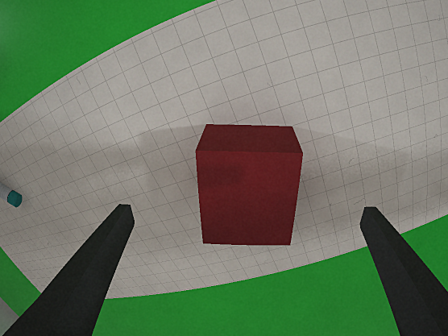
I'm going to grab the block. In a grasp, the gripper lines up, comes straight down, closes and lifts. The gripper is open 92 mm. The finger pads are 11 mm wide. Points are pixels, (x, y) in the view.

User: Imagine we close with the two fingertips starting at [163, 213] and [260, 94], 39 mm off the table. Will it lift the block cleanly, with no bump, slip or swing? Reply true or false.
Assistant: false
